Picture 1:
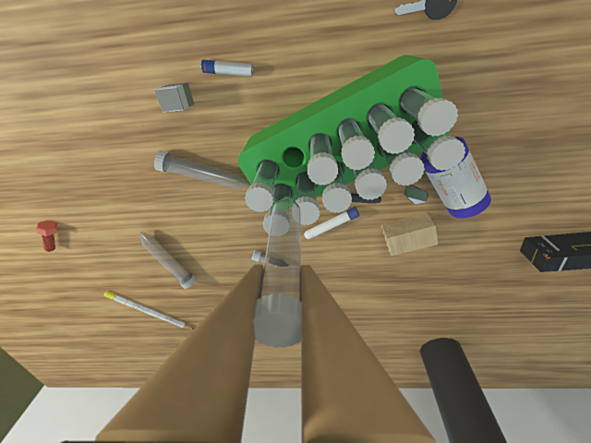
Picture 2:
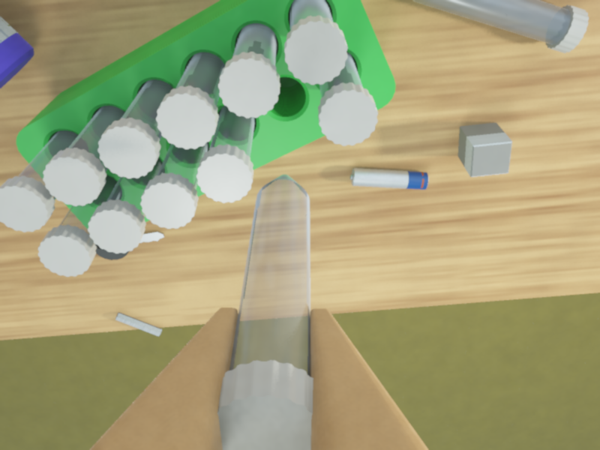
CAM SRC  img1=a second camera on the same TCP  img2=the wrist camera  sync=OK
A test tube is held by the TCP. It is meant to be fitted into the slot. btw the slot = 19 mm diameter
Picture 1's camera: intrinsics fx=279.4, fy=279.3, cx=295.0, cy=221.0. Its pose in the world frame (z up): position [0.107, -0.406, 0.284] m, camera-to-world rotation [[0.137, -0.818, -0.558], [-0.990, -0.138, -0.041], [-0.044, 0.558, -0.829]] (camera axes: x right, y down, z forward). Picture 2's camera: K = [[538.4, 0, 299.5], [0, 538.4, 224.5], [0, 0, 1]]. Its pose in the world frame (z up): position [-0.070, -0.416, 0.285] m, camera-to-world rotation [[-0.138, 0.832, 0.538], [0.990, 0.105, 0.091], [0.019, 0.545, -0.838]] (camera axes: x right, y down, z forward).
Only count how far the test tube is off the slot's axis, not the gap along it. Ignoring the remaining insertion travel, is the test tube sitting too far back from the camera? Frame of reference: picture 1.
No.

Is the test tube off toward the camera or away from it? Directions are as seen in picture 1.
toward

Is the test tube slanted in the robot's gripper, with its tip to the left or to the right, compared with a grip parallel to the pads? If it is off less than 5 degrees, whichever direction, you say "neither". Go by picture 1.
neither

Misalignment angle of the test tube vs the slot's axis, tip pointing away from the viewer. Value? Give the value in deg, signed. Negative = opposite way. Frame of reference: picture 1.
1
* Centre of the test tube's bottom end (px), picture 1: (287, 199)
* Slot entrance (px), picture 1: (293, 158)
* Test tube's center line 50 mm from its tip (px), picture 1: (283, 247)
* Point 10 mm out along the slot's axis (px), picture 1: (292, 162)
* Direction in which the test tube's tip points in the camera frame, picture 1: [0.01, -0.55, 0.83]
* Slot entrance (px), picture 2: (285, 98)
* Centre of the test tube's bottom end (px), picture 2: (284, 179)
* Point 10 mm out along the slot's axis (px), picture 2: (285, 106)
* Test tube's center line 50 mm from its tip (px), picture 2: (277, 272)
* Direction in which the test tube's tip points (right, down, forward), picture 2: [0.01, -0.55, 0.83]
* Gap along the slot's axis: 0.0754 m
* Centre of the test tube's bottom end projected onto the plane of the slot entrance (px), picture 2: (285, 101)
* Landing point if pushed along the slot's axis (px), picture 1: (293, 156)

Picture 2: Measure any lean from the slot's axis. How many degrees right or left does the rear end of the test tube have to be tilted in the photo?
2° right.

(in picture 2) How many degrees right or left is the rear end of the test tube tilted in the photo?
2° left.
